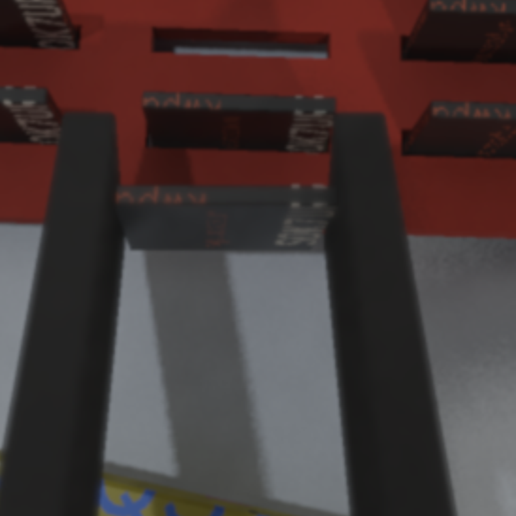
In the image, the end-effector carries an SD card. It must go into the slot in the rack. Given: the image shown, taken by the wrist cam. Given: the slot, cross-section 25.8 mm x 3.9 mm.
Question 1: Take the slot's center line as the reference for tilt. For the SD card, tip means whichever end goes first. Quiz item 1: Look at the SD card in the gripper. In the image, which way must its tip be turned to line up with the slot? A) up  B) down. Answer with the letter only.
A
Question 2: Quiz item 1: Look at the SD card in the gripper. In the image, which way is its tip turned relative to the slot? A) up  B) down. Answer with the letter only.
B
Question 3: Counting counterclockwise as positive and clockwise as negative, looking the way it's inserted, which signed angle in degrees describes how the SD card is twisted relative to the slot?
2°
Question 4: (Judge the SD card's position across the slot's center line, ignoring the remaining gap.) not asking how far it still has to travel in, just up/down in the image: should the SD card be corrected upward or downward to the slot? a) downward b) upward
b
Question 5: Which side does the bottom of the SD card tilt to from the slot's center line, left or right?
Left
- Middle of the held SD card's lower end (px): (220, 243)
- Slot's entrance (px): (240, 42)
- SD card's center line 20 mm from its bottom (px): (224, 215)
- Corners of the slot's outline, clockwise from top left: (151, 26), (330, 32), (330, 58), (150, 52)
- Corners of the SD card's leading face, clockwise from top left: (130, 235), (309, 235), (309, 250), (130, 250)
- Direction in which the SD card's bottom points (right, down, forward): [-0.05, 0.31, 0.95]
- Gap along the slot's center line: 2.4 mm
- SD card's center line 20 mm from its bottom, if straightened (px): (219, 220)
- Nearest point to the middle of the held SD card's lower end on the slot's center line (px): (241, 37)
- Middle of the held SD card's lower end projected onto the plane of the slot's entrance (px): (220, 245)
